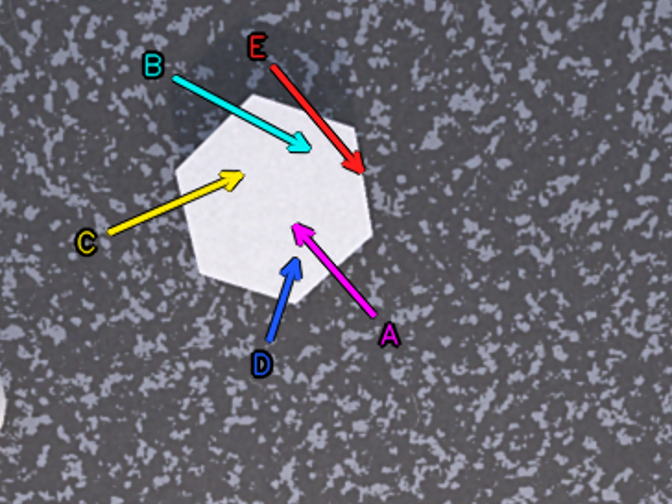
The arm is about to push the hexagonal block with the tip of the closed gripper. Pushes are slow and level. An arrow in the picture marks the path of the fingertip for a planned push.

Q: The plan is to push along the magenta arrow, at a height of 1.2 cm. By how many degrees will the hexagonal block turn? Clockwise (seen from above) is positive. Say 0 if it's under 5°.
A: 0
